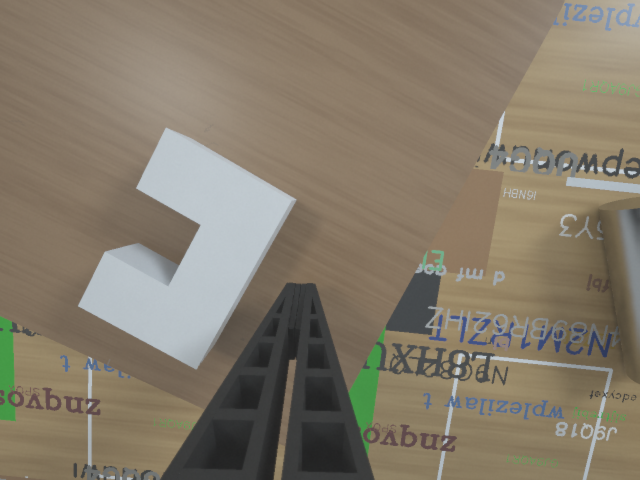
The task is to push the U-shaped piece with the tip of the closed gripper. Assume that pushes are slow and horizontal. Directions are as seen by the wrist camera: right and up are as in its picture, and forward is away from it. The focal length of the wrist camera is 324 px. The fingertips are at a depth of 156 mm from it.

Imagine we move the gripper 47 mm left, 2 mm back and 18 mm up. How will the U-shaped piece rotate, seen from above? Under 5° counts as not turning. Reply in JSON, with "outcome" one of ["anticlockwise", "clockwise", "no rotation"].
{"outcome": "no rotation"}
